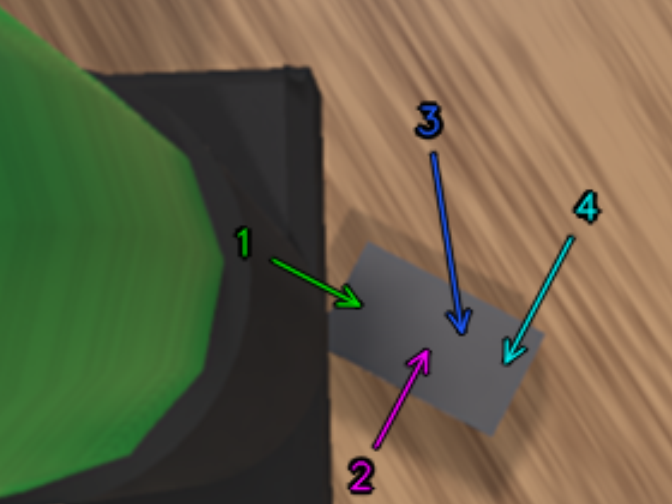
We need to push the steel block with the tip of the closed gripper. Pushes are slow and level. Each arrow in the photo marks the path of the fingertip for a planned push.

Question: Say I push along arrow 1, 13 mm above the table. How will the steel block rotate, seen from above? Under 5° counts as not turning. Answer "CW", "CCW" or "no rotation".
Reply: no rotation
